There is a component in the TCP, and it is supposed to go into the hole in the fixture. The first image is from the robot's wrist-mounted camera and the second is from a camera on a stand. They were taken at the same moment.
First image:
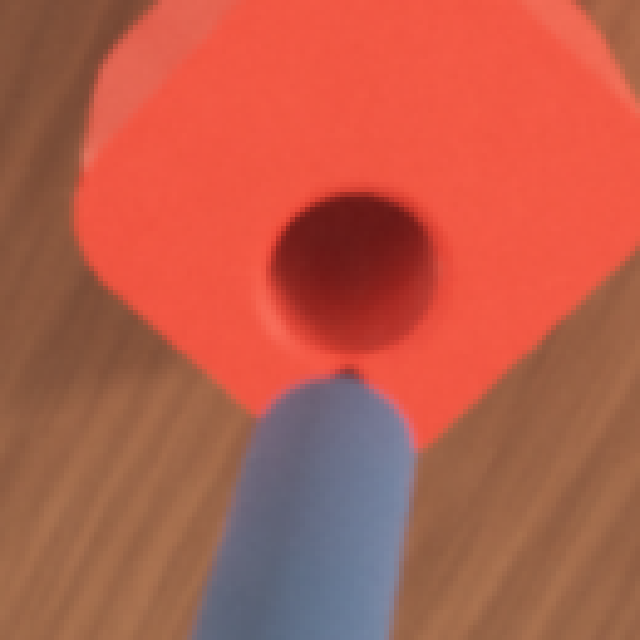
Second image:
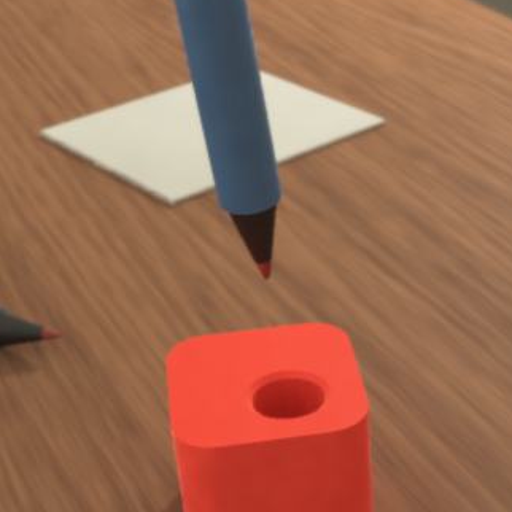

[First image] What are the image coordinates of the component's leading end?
[351, 370]

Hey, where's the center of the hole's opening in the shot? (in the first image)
[353, 279]

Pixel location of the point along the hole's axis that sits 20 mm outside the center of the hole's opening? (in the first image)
[363, 354]

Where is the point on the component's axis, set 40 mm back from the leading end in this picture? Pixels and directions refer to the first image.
[306, 566]

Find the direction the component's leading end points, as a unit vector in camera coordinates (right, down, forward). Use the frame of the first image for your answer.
[0.19, -0.39, 0.90]

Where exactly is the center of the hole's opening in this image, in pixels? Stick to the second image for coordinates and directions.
[288, 393]

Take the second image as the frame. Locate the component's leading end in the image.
[266, 277]

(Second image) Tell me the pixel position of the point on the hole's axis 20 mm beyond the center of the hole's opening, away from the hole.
[281, 313]

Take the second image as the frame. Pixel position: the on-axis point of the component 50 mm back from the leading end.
[219, 44]

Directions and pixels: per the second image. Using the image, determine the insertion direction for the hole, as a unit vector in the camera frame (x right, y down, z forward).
[0.01, 0.84, 0.55]

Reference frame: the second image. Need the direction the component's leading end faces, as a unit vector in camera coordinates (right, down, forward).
[0.09, 0.78, 0.62]

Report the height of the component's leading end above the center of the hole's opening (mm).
29 mm

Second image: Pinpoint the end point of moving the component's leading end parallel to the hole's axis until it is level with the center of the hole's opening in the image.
[277, 394]

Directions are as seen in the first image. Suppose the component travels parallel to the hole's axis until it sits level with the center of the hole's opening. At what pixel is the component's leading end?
[337, 261]

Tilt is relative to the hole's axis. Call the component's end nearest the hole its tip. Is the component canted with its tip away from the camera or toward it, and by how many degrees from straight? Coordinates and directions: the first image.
Tip away from the camera, 2°

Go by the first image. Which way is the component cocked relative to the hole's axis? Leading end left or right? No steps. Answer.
right

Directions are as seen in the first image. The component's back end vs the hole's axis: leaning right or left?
left

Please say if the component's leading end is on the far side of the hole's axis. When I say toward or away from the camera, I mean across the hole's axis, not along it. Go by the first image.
no

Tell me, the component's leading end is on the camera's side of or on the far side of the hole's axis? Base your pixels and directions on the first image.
camera's side
